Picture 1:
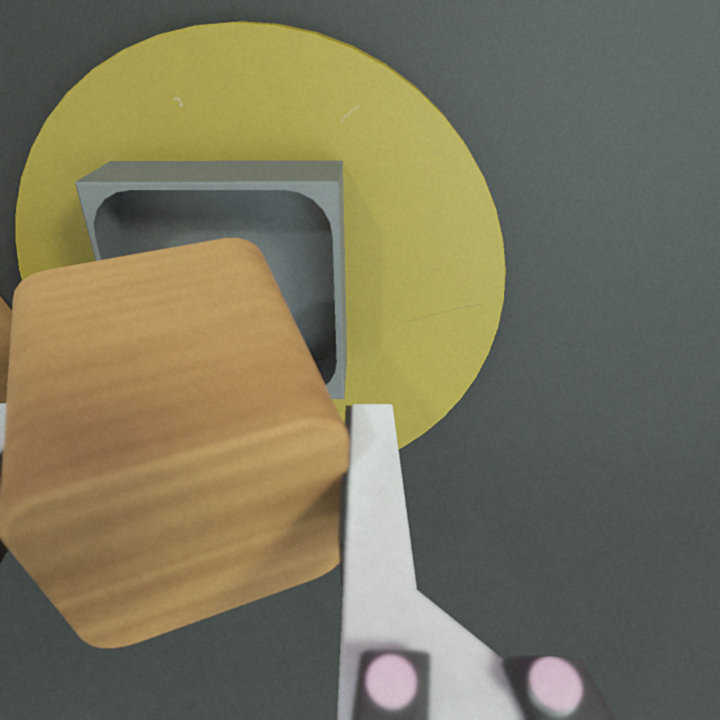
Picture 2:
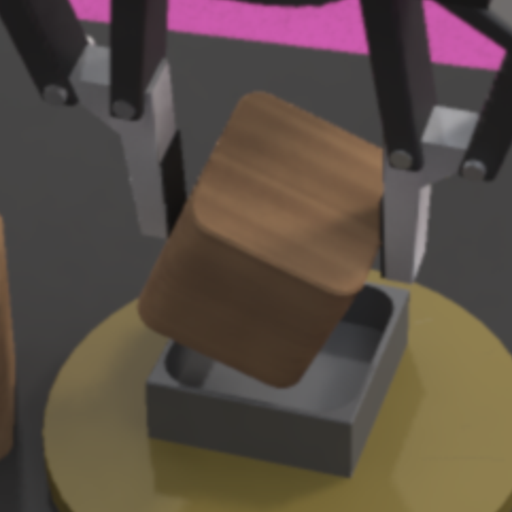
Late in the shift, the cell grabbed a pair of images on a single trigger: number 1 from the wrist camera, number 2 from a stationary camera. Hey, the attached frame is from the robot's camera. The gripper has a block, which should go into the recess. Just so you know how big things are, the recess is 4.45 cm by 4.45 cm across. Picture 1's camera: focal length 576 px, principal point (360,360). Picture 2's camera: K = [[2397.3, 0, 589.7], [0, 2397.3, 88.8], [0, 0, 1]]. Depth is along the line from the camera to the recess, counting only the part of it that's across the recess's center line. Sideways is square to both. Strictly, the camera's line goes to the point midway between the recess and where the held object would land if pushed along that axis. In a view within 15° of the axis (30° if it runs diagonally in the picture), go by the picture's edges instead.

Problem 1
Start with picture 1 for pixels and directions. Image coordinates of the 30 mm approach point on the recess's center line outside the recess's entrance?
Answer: (179,388)
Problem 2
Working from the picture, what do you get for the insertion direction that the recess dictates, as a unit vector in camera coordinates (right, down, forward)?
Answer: [0.02, -0.53, 0.85]
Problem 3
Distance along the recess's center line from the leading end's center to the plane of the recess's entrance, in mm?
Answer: 13 mm
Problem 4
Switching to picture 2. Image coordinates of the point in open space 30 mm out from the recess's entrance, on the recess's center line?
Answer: (280,230)
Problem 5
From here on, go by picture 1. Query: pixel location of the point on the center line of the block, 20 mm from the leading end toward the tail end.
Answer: (181,423)
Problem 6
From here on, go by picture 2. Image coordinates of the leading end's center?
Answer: (242,290)
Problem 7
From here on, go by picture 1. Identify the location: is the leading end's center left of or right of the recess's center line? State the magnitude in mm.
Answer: 6 mm left
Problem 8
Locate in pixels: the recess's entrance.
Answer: (223,302)
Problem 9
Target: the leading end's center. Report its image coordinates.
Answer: (164,344)
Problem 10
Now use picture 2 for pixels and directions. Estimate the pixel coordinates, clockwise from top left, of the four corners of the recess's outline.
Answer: (219,256), (402,291), (347,418), (152,379)
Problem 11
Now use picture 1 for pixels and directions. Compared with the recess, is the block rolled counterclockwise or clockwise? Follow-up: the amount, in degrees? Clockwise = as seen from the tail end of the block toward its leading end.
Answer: 0 deg
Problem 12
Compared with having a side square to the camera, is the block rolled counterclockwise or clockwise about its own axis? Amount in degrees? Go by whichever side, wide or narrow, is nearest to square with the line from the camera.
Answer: 3 deg counterclockwise
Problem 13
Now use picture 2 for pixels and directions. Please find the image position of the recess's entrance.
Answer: (281,334)
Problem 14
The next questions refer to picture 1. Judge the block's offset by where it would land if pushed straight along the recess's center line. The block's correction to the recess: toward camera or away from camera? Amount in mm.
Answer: Toward camera, 6 mm.
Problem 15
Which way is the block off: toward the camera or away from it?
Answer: Away from the camera, 6 mm.
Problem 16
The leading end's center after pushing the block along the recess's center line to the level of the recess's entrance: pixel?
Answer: (183,312)
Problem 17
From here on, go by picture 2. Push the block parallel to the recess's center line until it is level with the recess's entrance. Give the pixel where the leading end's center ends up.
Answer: (243,333)
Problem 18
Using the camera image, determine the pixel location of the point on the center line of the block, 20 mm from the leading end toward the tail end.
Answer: (269,245)
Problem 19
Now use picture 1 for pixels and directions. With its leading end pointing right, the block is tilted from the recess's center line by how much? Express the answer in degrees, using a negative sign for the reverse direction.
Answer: -26
